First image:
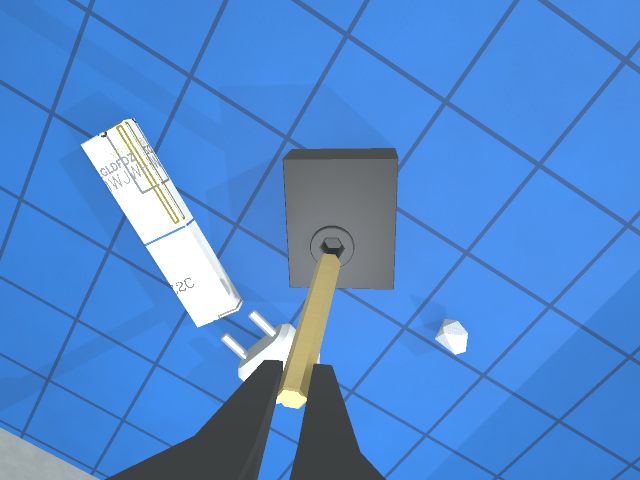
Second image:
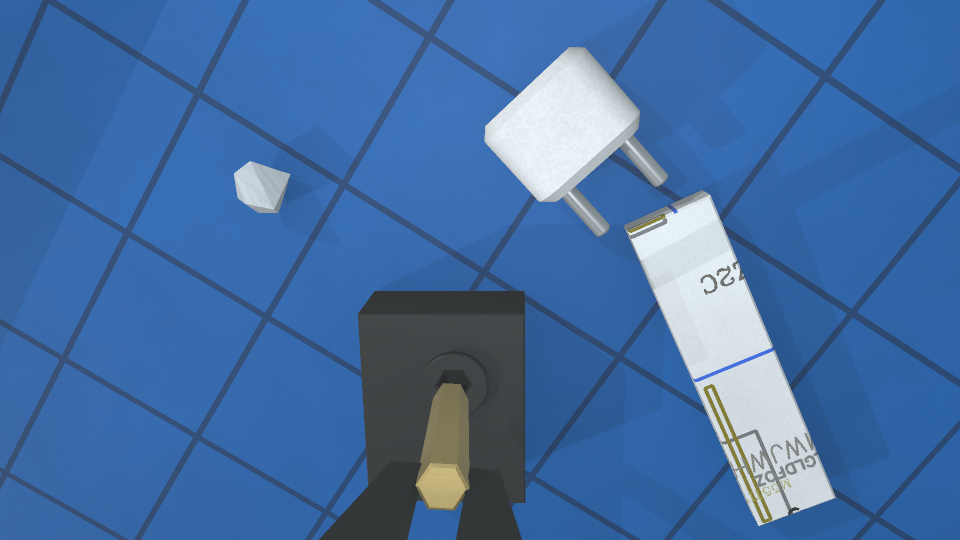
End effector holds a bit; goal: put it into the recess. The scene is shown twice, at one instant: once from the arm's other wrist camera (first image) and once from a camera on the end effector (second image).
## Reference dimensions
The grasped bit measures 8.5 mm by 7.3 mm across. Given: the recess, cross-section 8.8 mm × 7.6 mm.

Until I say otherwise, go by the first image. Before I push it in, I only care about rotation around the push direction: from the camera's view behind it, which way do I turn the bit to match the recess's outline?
Counterclockwise

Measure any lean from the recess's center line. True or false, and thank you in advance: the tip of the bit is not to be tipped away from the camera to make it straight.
False

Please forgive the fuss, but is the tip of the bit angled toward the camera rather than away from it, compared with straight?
Yes

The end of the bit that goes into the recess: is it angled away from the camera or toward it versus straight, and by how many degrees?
Toward the camera, 12°

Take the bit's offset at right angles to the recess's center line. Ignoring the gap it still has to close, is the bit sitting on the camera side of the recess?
No

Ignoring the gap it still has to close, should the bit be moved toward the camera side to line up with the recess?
Yes

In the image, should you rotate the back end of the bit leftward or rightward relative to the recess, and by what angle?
Rightward, 2°
